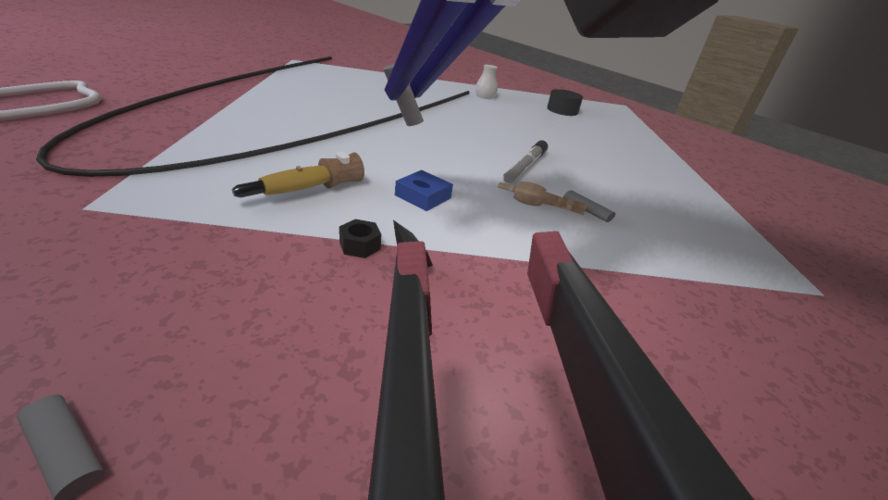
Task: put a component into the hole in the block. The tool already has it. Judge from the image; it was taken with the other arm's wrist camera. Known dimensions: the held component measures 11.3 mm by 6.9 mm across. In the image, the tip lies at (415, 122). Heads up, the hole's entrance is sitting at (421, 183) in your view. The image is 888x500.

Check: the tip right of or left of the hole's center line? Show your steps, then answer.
Tip at (415, 122), hole at (421, 183)
Gap along the axis ≈ 36.0 mm
Pushed straight in, it lands at (410, 178)
Its miss has a component of 12.1 px left
Scale that way ≈ 1.59 px/mm
Offset = 12.1 / 1.59 = 7.6 mm
So: Left
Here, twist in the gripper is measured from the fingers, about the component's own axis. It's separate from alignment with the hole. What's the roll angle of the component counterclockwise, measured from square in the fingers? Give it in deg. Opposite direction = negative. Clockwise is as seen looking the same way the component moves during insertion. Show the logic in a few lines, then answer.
Across its tip, its midline runs from (406, 124) to (423, 121)
Square in the fingers, that would run from (408, 122) to (421, 123)
So it's rolled about 23° counterclockwise
So: 23
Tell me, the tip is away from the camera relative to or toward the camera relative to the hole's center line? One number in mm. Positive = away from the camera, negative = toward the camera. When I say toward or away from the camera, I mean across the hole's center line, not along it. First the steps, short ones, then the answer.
Tip at (415, 122), hole at (421, 183)
Gap along the axis ≈ 36.0 mm
Pushed straight in, it lands at (410, 178)
Its miss has a component of 4.1 px away from the camera
Scale that way ≈ 0.71 px/mm
Offset = 4.1 / 0.71 = 5.8 mm
So: 5.8
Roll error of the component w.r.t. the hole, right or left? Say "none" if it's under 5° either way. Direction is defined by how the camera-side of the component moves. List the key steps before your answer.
Across its tip, its midline runs from (406, 124) to (423, 121)
Matched to the hole, that would run from (408, 122) to (421, 122)
So it's rolled about 18° right
So: Right
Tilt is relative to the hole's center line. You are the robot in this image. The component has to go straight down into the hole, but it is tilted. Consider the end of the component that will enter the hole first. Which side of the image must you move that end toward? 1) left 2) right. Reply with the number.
1
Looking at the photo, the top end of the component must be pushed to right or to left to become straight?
right
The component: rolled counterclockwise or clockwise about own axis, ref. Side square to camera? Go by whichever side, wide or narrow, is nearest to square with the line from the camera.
Clockwise
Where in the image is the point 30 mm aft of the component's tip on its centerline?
(394, 73)
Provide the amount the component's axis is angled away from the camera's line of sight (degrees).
69°
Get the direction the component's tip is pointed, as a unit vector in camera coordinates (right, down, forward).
[0.33, 0.73, 0.60]
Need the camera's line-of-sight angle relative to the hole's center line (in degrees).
63°
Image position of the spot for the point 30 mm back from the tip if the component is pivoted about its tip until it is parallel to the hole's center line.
(419, 69)
